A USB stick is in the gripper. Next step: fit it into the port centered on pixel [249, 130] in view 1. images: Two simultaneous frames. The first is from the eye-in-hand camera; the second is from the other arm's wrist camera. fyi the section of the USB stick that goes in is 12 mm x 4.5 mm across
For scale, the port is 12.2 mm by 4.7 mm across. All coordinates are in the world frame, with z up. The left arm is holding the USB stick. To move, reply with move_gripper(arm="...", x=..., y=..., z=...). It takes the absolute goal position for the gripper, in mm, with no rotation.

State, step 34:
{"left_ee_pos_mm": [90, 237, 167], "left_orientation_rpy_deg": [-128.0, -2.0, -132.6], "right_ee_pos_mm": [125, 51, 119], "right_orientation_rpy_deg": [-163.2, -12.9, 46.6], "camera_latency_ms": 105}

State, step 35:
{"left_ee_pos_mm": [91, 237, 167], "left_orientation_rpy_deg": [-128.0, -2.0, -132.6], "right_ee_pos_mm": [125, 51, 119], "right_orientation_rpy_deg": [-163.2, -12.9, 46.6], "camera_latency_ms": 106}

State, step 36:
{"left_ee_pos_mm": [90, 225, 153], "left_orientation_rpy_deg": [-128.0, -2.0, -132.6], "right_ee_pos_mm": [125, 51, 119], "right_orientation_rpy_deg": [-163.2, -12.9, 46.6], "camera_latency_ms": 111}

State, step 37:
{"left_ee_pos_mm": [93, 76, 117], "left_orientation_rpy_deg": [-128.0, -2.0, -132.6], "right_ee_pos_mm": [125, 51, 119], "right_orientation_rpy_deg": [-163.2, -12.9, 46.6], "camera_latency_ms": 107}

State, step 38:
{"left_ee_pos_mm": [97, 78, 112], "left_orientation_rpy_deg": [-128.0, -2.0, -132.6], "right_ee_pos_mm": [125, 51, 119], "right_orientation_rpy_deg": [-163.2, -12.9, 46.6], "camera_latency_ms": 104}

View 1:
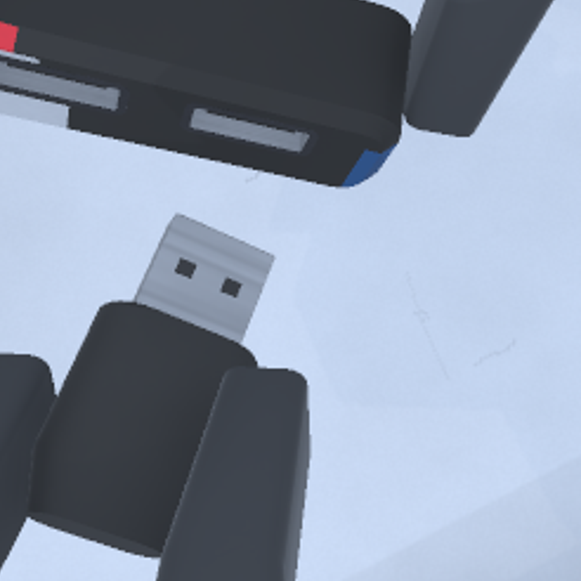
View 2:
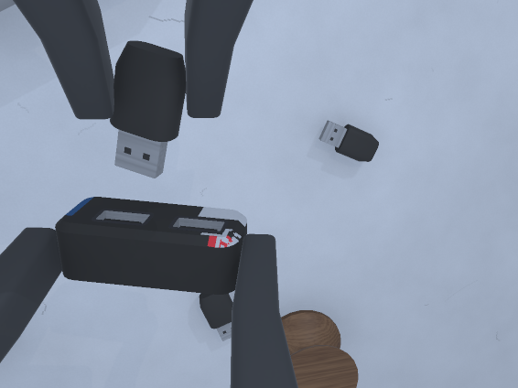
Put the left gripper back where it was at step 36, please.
move_gripper(arm="left", x=90, y=225, z=153)
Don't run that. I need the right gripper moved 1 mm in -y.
move_gripper(arm="right", x=125, y=50, z=119)
